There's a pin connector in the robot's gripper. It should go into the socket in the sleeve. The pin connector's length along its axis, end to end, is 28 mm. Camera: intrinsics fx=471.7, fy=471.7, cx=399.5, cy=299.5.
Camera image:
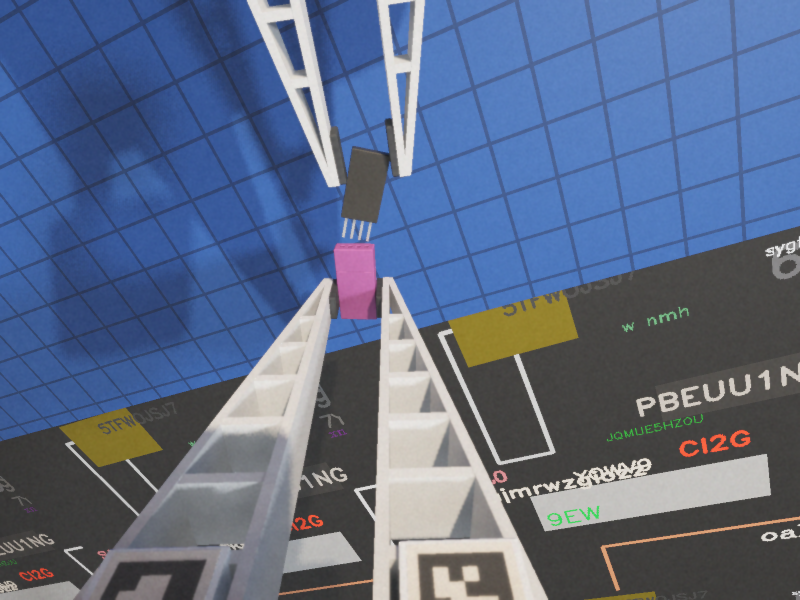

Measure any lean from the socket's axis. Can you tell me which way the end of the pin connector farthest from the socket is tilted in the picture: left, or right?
Right
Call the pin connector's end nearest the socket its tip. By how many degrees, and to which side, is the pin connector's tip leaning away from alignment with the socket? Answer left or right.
14 degrees, left
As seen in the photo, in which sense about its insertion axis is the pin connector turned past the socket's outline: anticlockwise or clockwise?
anticlockwise
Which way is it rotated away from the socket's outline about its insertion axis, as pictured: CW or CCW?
CCW
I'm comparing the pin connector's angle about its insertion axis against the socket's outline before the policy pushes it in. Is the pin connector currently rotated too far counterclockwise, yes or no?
Yes.
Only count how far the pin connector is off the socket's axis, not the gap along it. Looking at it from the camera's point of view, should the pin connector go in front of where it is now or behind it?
front
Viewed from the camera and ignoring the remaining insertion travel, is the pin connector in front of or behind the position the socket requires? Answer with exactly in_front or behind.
behind
